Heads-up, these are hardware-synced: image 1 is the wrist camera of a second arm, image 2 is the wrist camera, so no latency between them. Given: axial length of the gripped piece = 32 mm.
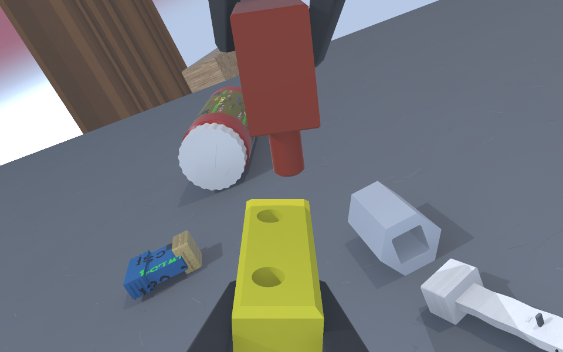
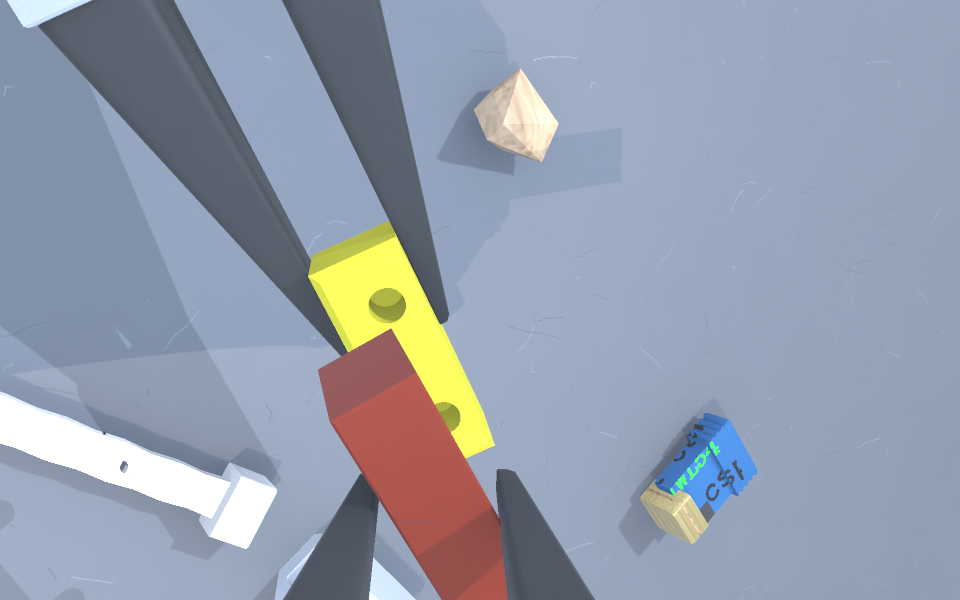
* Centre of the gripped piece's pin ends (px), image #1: (285, 147)
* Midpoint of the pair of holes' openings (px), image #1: (269, 243)
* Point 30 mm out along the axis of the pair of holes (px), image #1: (268, 129)
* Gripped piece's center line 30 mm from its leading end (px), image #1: (266, 9)
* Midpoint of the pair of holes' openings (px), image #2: (415, 363)
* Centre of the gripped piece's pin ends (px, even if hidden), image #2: (406, 430)
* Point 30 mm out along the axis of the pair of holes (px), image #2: (428, 431)
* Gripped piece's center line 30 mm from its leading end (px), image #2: (445, 516)
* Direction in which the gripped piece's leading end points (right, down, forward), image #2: [-0.26, -0.25, 0.93]
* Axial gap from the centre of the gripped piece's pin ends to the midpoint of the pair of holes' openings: 0.0254 m
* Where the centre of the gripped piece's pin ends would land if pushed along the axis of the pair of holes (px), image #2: (399, 373)
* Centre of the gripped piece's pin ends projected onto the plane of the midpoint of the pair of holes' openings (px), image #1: (284, 242)
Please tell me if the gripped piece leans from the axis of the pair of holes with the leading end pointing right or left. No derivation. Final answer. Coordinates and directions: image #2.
Left
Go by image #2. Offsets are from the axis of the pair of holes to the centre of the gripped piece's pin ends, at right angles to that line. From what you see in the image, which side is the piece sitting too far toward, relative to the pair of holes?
The left
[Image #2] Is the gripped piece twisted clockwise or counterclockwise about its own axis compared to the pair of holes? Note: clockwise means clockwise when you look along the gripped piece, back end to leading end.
Counterclockwise
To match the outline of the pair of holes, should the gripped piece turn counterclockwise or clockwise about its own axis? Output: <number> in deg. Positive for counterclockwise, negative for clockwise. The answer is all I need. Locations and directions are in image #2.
-3
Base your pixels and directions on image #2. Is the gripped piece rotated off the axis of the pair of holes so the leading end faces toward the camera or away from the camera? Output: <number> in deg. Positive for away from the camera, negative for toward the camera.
+2
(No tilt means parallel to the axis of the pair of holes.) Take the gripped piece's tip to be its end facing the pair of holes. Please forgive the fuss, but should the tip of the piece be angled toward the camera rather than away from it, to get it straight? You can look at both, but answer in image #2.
Yes
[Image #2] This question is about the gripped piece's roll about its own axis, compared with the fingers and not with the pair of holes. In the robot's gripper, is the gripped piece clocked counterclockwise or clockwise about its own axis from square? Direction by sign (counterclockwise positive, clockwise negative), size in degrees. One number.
+27
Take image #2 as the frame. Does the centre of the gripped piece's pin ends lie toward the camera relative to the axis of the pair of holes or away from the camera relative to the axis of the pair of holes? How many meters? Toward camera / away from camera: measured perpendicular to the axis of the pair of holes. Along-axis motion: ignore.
Away, 0.0015 m
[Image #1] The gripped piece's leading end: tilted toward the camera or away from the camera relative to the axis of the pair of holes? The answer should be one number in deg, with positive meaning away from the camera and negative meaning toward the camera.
0
